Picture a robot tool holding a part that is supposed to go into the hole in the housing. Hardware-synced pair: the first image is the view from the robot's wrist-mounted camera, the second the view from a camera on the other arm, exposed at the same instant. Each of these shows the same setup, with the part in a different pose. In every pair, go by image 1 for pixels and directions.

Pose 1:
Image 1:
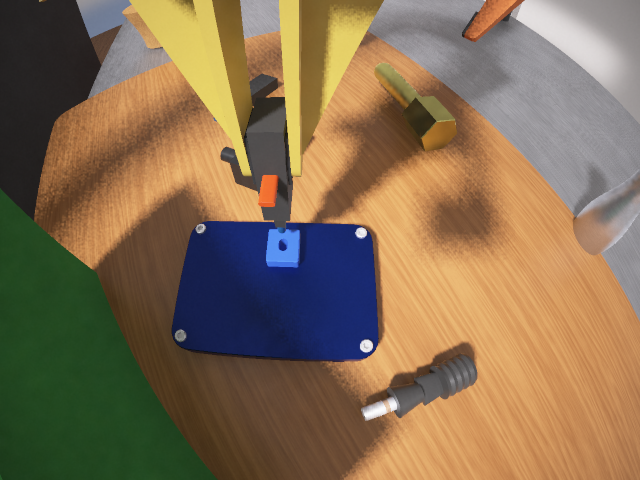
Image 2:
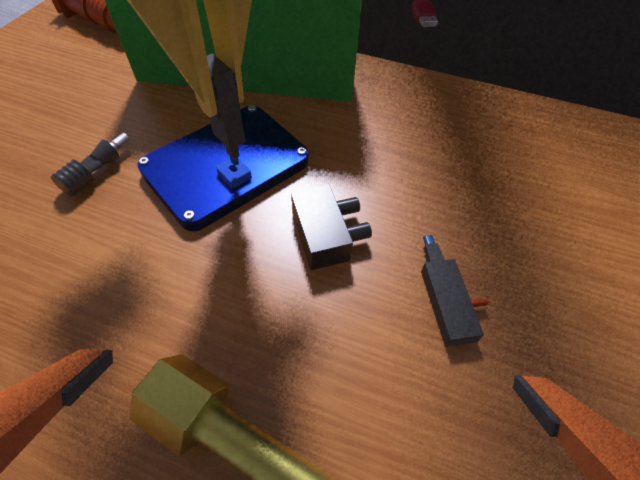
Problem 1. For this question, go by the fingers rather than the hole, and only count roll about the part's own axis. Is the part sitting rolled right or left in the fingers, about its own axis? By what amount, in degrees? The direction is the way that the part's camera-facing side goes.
0°
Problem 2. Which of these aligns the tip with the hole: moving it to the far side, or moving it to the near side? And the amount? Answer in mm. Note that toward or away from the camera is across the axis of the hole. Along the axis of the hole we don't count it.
Near side, 3.8 mm
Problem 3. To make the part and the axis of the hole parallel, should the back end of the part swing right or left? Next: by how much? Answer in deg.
Left, 1°

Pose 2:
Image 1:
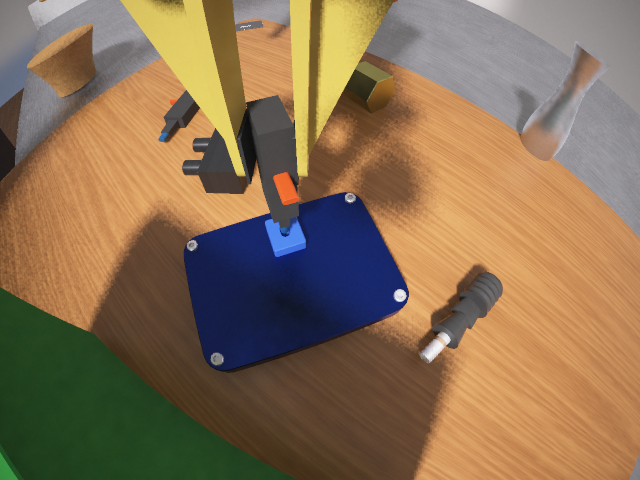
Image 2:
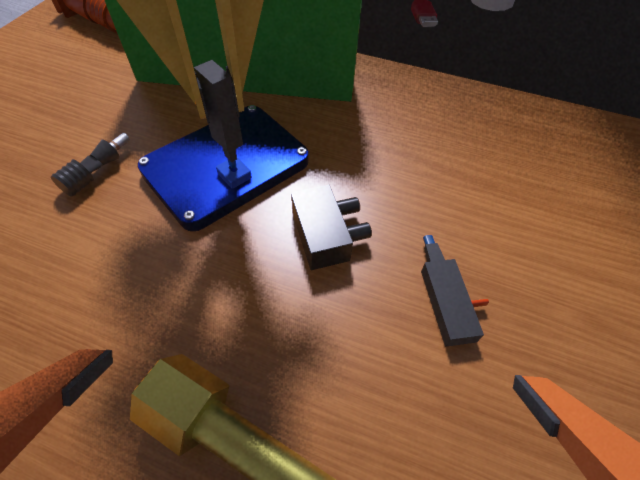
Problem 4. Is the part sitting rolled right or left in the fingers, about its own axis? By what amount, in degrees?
Right, 21°
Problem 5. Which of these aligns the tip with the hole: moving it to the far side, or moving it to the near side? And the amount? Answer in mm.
Far side, 0.1 mm
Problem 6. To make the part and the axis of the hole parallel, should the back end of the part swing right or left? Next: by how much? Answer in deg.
0°
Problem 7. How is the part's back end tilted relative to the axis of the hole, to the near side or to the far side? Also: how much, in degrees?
0°

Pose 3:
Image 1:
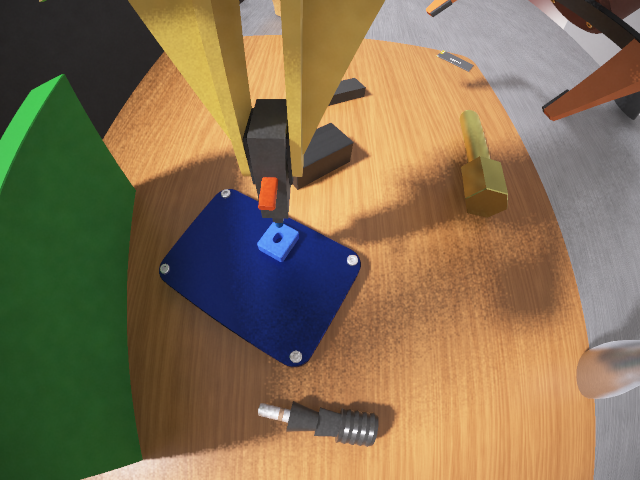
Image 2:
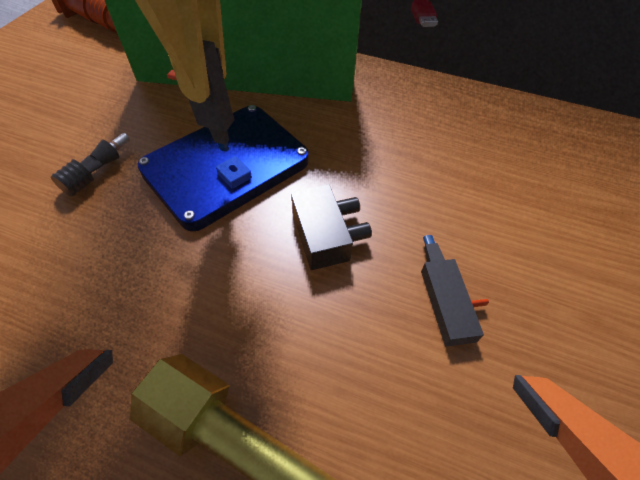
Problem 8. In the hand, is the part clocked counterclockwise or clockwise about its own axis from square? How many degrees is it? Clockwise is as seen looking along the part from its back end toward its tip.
0°
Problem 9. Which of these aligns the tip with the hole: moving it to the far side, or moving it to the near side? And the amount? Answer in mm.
Far side, 1.7 mm
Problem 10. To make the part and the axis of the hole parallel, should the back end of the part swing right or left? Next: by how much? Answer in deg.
Left, 1°
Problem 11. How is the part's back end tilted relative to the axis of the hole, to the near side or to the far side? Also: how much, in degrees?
Near side, 3°

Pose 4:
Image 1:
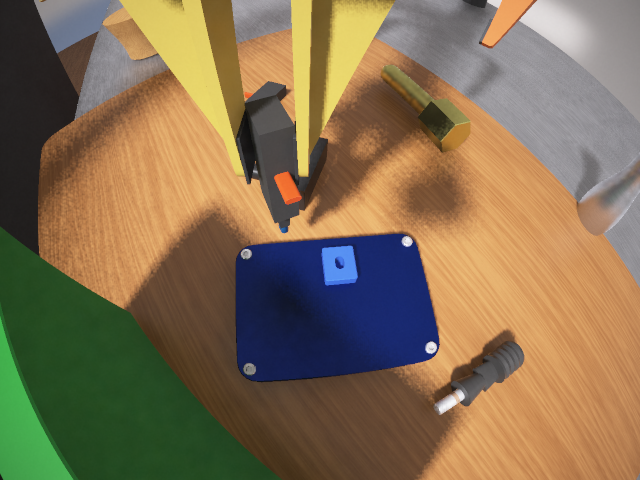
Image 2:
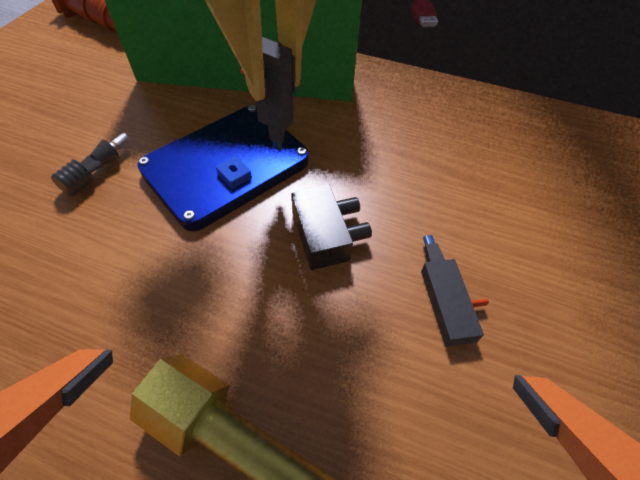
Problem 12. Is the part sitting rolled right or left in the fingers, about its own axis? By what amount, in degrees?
Right, 24°
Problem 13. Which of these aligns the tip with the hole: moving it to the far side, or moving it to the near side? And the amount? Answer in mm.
Near side, 10.2 mm
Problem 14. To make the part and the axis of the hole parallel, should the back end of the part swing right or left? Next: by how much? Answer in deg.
Right, 1°
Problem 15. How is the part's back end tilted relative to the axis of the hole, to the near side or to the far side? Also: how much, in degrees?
Far side, 1°
